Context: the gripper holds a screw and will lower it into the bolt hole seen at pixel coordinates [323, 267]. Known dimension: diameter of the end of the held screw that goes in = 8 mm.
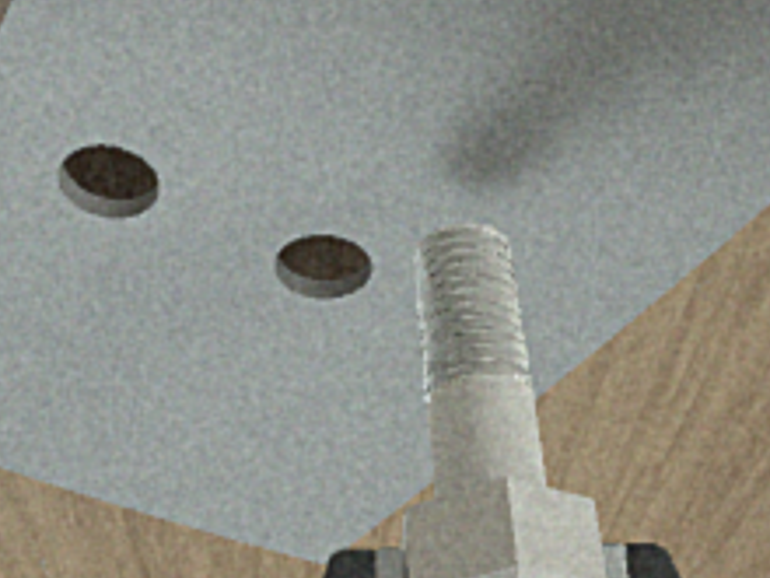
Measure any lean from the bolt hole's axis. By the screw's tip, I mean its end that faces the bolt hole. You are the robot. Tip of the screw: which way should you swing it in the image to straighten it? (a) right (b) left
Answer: a
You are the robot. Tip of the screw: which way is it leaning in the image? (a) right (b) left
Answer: b
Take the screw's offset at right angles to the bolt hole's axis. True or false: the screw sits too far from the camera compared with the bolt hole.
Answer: False
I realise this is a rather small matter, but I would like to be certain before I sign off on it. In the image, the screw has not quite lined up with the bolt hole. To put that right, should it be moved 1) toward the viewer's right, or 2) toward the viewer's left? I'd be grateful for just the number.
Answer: 2
